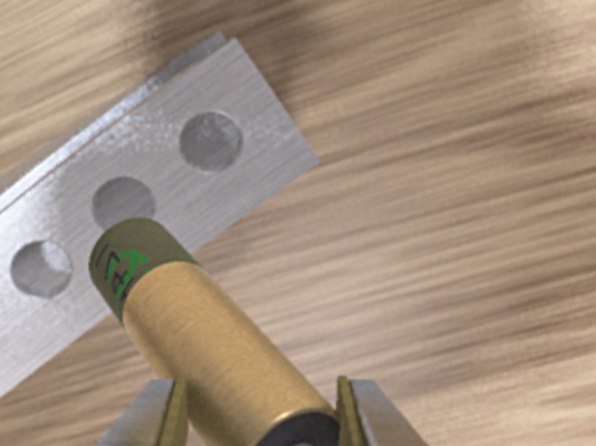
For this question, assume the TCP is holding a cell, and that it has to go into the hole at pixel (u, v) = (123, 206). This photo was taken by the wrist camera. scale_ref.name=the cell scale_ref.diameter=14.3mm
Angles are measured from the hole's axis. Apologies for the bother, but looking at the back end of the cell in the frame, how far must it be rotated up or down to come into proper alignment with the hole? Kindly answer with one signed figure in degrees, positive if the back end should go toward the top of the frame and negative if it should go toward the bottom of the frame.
+9.2°
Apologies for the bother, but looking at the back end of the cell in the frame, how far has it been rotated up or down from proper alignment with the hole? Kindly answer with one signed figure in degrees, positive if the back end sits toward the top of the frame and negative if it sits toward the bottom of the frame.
-9.2°
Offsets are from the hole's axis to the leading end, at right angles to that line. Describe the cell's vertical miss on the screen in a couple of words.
Too far up
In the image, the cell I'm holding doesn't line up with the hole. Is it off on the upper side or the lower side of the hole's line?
upper
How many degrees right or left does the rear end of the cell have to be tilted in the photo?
17.6° left.
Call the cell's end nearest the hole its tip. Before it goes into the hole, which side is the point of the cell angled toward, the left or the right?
It's angled toward the left.
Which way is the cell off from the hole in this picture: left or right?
left
